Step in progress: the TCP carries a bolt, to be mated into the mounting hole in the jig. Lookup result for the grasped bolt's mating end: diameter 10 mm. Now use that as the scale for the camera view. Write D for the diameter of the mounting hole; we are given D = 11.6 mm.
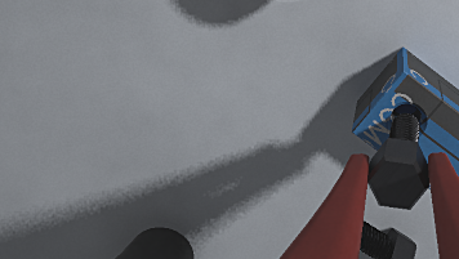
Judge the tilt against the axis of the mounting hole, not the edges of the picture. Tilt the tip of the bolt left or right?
Left
